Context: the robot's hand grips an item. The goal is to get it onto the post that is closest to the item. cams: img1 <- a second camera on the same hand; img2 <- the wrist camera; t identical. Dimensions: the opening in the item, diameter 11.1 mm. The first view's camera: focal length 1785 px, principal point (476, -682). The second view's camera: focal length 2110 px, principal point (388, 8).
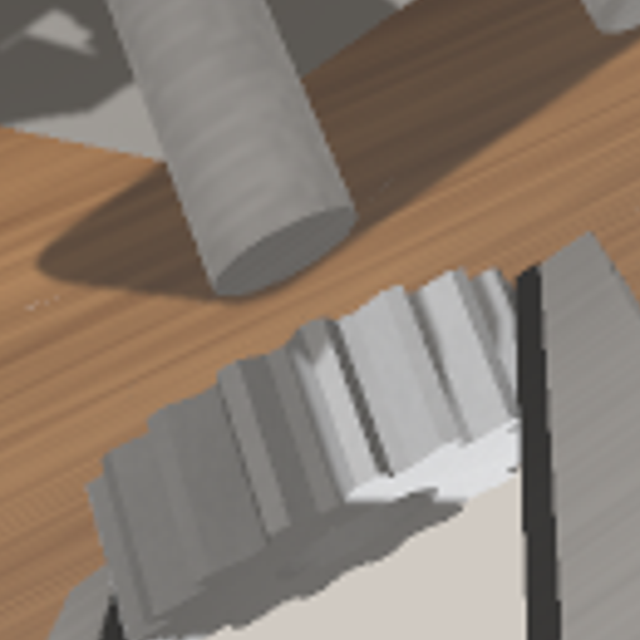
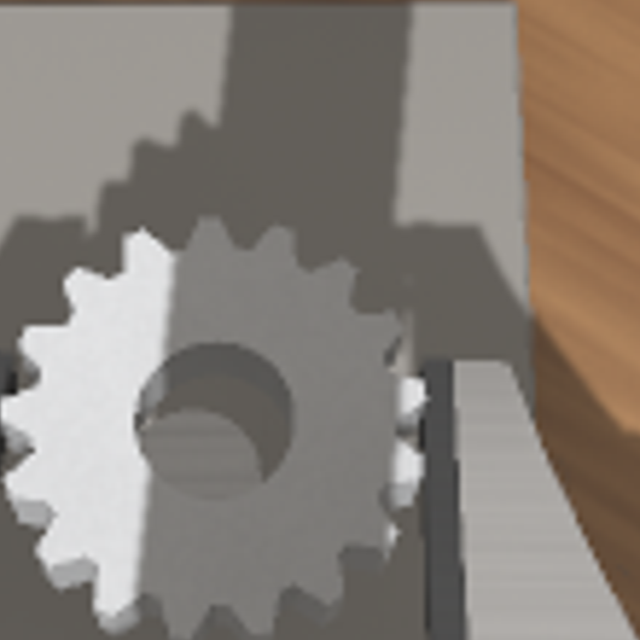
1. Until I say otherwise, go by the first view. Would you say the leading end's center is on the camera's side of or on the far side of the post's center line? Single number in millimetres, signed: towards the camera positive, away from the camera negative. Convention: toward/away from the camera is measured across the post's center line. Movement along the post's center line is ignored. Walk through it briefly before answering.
The first view: leading end at (306, 385), post at (286, 252)
The second view: leading end at (215, 449), post at (191, 478)
Let g be the gap along the axis, d the offset away from the first view's camera, and s the offset to the right in the first view
s ≈ -1.9 mm
In the first view it looks 7.7 mm out along the axis: 0.96 g + 0.27 d = 7.7
In the second view it looks 1.5 mm out along the axis: 0.23 g + 0.76 d + 0.61 s = 1.5
Solving: g = 7.7 mm, d = 1.2 mm
Answer: -1.2
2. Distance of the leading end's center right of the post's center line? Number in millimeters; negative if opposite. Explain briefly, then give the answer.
Leading end at (306, 385), post at (286, 252)
Gap along the axis ≈ 7.7 mm
Pushed straight on, it lands at (262, 271)
Its miss has a component of 29.2 px left
Scale that way ≈ 15.41 px/mm
Offset = 29.2 / 15.41 = 1.9 mm
Answer: -1.9
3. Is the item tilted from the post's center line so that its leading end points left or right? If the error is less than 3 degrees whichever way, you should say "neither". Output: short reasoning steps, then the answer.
Leading end at (306, 385)
10 mm back along its center line: (364, 552)
If it were straight, that would be at (370, 548)
The difference has a component of 7.2 px left
At about 17.03 px/mm, that's 7.2 / 17.03 = 0.4 mm
Its tail end leans asin(0.4 / 10) = 2° that way, so its leading end points right
Answer: neither
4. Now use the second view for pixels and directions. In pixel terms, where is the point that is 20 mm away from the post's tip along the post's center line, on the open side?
(173, 413)
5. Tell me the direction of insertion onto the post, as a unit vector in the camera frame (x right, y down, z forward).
[-0.03, 0.42, 0.91]
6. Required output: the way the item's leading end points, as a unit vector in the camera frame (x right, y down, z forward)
[-0.07, 0.42, 0.90]
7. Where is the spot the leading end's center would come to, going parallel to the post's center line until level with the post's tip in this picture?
(220, 473)
